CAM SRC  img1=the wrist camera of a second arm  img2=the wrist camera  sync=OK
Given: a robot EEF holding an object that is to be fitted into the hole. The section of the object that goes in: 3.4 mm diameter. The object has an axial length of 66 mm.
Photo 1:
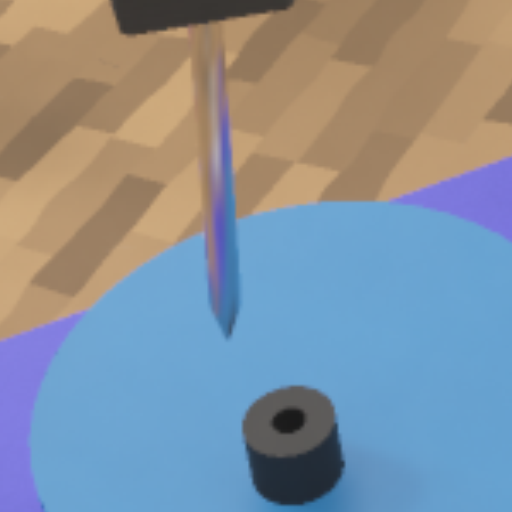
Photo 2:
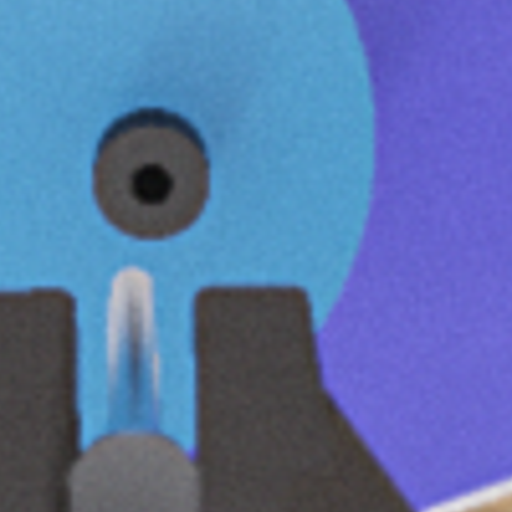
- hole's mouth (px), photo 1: [288, 420]
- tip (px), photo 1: [227, 337]
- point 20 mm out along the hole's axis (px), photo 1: [263, 286]
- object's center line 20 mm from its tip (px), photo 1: [217, 195]
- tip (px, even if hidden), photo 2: [132, 278]
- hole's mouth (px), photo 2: [151, 184]
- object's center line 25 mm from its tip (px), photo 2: [133, 342]
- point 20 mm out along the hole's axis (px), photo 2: [152, 245]
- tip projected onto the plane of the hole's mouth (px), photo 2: [133, 240]
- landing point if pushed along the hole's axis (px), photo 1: [243, 414]
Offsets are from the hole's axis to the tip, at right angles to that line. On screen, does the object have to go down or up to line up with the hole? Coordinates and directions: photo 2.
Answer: Up
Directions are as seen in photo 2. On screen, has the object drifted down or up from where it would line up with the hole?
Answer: Down
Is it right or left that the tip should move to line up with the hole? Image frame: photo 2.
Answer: right
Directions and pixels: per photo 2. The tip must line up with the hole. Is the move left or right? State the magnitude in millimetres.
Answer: 1.6 mm right
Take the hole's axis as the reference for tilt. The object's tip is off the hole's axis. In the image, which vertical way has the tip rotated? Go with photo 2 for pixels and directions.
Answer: Down
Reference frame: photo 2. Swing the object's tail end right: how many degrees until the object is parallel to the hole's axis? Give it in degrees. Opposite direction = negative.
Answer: -0.4
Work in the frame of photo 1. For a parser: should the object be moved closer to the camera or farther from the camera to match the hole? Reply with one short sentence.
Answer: It should be moved closer to the camera.
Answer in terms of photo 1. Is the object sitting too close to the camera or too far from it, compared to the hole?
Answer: Too far
